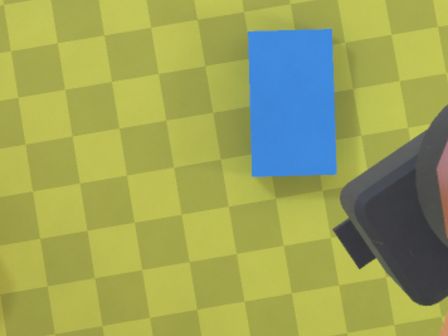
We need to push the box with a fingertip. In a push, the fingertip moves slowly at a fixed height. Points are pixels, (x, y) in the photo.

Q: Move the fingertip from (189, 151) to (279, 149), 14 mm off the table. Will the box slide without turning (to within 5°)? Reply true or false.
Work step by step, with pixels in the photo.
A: In the photo, it goes mostly right.
The center of mass is at (291, 103).
The push's line passes below the center of mass.
Pushing right, below the center of mass, turns it counterclockwise.
Answer: false
